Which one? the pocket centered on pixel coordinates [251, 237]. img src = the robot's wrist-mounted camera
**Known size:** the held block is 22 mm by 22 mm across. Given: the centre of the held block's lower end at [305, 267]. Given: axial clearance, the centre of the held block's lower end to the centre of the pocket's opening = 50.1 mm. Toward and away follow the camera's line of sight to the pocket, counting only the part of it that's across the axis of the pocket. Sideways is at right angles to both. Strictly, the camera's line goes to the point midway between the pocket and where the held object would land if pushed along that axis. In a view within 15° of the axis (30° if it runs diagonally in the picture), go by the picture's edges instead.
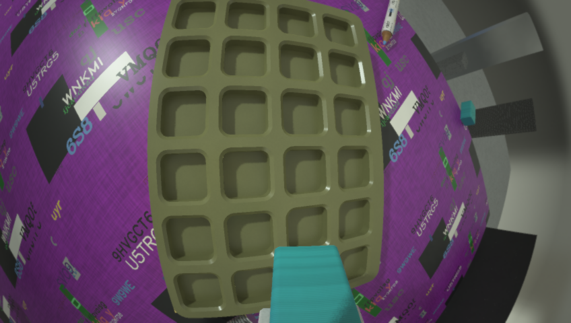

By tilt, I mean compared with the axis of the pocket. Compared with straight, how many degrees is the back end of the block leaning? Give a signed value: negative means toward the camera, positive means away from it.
+8°
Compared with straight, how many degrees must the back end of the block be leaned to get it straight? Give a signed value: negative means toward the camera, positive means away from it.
-8°
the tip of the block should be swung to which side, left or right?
left
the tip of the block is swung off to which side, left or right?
right
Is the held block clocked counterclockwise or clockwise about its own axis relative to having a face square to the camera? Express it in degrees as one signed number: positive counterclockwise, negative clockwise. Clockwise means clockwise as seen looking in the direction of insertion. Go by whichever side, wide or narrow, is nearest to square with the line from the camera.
-7
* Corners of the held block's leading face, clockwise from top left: [275, 246], [336, 244], [329, 283], [276, 285]
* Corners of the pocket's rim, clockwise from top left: [226, 216], [272, 213], [275, 254], [231, 260]
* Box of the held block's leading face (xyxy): [275, 244, 336, 285]
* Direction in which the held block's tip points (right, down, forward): [0.00, -0.27, 0.96]
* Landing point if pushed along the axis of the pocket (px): [272, 229]
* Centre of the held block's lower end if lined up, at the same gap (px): [271, 281]
